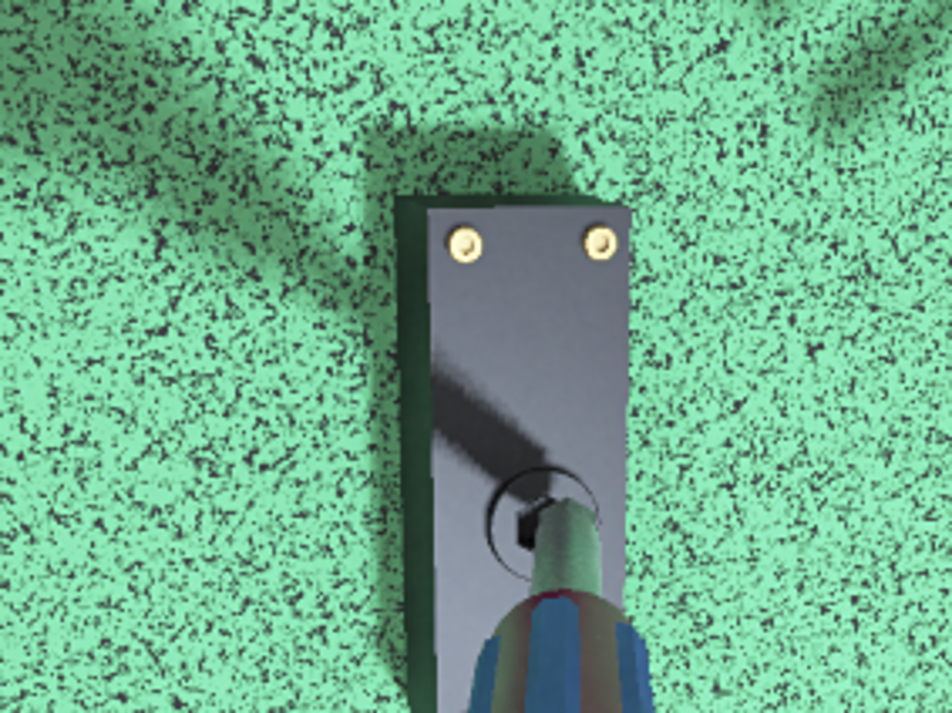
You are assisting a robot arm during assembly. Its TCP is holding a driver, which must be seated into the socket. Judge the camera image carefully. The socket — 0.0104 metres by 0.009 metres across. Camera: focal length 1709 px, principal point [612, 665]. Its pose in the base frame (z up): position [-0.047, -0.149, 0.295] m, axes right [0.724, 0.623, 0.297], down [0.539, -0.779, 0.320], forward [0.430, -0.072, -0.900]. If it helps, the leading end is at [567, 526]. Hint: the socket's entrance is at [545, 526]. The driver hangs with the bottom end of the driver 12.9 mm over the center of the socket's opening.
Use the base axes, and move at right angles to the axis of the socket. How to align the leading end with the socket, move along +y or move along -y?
-y
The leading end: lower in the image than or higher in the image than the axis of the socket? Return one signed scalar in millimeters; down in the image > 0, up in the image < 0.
-3.4
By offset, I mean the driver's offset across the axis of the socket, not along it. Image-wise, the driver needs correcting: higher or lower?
Lower
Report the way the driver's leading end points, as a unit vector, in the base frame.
[0.22, 0.17, -0.96]
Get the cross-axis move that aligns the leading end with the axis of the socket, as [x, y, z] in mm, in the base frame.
[2.1, -2.7, 0.0]
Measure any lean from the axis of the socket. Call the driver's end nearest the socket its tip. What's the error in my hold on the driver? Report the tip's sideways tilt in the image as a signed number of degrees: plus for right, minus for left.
16.0°
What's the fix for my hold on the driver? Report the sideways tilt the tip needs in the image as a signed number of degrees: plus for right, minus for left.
-16.0°
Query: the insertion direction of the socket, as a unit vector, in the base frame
[0.00, 0.00, -1.00]
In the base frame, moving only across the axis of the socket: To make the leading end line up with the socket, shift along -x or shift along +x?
+x
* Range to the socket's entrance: 28.2 cm
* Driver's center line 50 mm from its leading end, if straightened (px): [671, 620]
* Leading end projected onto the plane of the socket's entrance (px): [545, 506]
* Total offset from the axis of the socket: 3.4 mm
